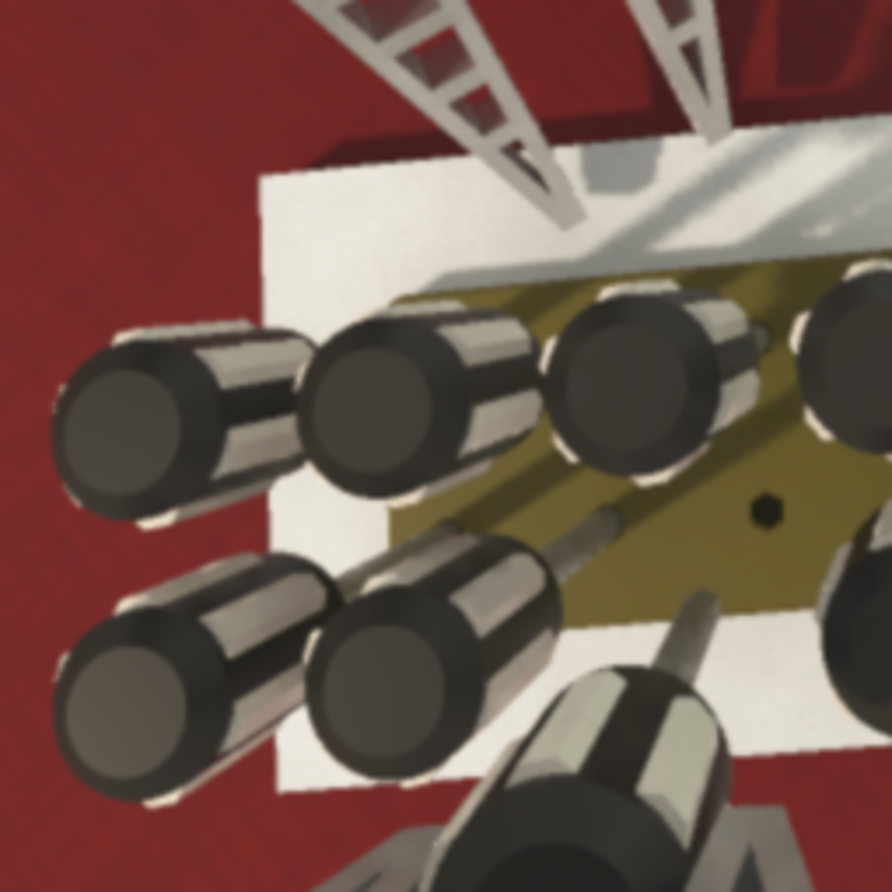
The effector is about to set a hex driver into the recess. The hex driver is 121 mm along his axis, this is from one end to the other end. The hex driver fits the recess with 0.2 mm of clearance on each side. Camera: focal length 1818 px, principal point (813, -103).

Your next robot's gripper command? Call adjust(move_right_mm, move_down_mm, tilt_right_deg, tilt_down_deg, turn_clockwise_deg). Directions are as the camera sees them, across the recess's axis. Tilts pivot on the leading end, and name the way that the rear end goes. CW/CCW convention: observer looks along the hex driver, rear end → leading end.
adjust(3.0, -5.2, -3, 0, 0)
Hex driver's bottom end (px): (702, 607)
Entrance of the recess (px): (767, 510)
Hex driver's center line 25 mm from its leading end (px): (684, 646)
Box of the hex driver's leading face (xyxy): [684, 587, 720, 627]
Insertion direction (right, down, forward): [0.08, 0.20, 0.98]
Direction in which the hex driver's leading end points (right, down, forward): [0.02, 0.20, 0.98]
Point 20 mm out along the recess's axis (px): (753, 529)
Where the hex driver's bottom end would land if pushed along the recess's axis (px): (748, 545)
